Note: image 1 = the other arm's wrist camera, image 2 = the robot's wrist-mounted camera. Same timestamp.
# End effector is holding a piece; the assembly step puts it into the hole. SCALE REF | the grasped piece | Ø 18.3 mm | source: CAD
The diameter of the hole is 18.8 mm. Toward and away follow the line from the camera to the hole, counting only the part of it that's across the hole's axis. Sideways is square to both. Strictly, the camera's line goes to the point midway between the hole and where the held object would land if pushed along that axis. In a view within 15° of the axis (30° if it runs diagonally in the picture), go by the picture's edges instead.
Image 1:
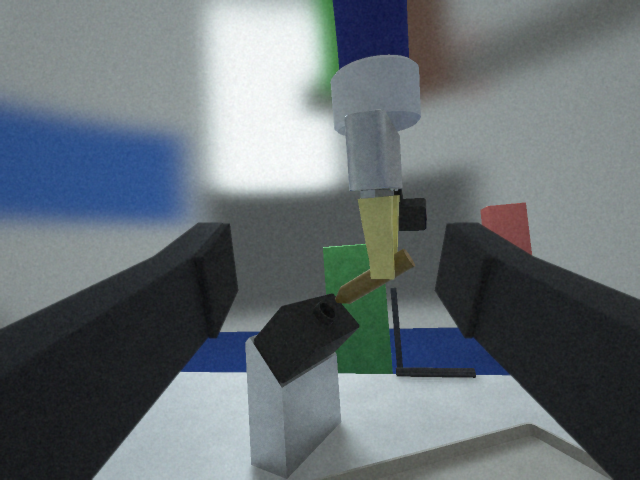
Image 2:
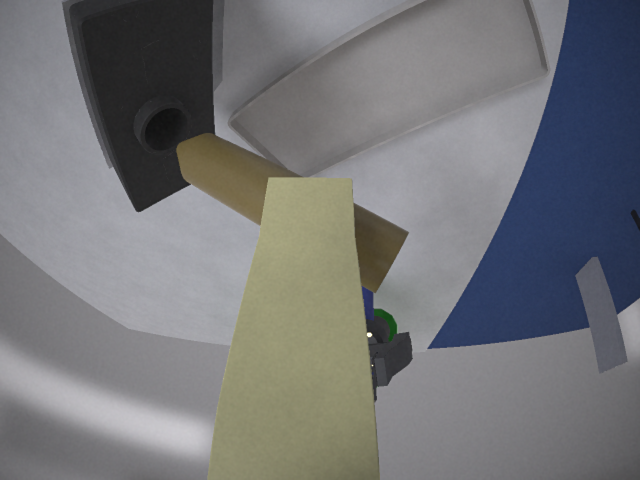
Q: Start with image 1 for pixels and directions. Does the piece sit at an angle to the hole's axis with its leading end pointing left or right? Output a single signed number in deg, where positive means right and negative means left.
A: -15

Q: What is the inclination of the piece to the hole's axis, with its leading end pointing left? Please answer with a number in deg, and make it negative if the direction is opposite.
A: 15

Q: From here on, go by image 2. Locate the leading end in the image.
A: [181, 148]

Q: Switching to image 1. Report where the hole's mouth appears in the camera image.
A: [327, 310]

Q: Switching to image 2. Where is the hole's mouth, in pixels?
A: [166, 129]

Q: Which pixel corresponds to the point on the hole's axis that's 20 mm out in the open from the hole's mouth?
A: [188, 155]

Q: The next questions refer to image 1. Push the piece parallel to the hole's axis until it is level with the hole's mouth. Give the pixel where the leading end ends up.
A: [327, 310]

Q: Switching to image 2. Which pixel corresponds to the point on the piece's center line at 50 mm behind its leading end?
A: [295, 209]

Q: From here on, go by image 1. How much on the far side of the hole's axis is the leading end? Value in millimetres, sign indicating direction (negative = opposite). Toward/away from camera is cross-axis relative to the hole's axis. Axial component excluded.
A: 0.0

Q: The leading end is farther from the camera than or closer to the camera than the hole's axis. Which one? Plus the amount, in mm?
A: 0.0 mm

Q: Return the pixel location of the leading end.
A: [336, 300]

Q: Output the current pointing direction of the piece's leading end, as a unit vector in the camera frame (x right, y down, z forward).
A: [-0.76, 0.54, 0.36]

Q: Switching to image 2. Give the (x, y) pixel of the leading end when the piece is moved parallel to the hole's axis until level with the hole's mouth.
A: [166, 129]

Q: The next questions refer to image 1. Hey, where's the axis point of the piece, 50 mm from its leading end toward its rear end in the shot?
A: [379, 274]
